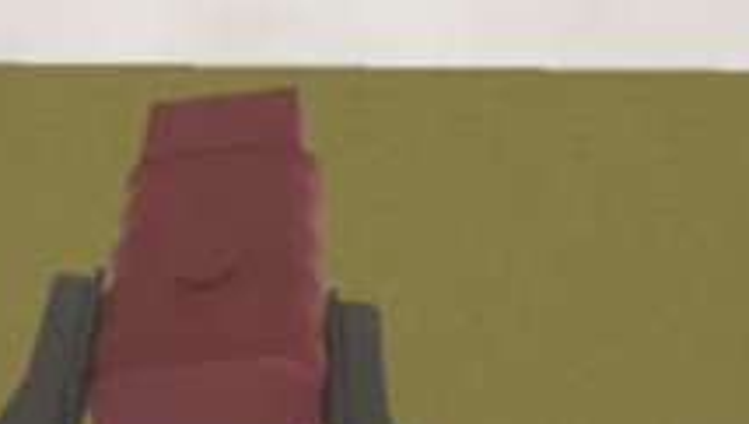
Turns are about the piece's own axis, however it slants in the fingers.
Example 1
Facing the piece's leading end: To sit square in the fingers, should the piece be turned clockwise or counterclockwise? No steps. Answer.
Counterclockwise
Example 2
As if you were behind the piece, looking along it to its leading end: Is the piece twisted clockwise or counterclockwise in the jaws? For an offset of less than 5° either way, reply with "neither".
Counterclockwise
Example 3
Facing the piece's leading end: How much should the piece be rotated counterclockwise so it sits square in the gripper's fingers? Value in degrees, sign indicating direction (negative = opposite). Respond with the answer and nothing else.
12.4
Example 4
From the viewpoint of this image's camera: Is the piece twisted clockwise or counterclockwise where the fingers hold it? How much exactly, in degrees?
Counterclockwise, 12.4°
